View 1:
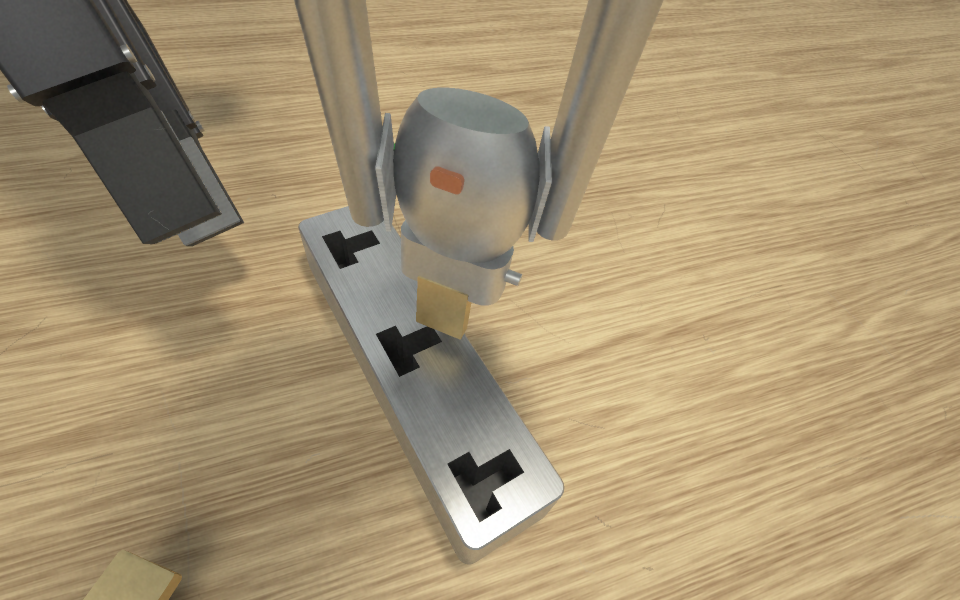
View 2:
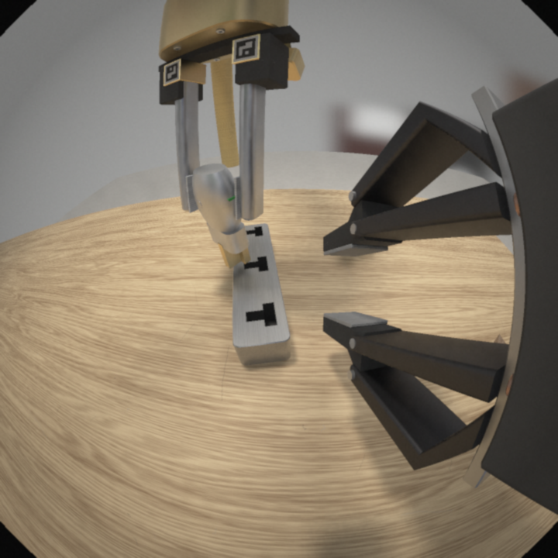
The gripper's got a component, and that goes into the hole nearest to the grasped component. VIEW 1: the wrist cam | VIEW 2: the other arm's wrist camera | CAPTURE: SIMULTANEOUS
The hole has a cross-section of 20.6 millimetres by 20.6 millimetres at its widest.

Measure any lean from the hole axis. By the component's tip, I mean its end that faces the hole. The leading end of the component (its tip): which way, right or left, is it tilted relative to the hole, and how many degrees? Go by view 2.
Right, 4°
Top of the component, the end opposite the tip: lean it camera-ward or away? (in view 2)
Away
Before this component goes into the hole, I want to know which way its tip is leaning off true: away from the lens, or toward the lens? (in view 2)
Away from the lens
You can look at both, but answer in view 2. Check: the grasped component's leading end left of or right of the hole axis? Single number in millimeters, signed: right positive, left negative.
-15.9
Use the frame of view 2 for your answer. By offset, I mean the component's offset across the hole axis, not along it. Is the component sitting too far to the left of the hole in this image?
Yes
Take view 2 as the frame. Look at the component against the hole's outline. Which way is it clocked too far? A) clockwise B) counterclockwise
B
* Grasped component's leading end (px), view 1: (448, 314)
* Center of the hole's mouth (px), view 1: (412, 343)
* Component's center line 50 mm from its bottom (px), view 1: (460, 210)
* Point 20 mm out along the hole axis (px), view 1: (411, 313)
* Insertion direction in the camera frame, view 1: [-0.09, 0.59, 0.80]
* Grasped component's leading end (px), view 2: (236, 261)
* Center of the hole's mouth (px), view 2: (255, 264)
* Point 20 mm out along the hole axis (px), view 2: (252, 245)
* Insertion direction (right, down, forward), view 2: [0.05, 0.74, 0.68]
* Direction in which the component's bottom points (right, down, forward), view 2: [0.11, 0.69, 0.72]
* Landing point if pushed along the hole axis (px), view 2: (237, 267)
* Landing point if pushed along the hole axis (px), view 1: (447, 324)
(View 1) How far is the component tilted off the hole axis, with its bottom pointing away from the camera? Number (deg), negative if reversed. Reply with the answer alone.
-5
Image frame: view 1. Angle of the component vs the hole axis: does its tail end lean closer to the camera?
No
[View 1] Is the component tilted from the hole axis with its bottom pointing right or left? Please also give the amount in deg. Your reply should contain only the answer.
Left, 2 degrees
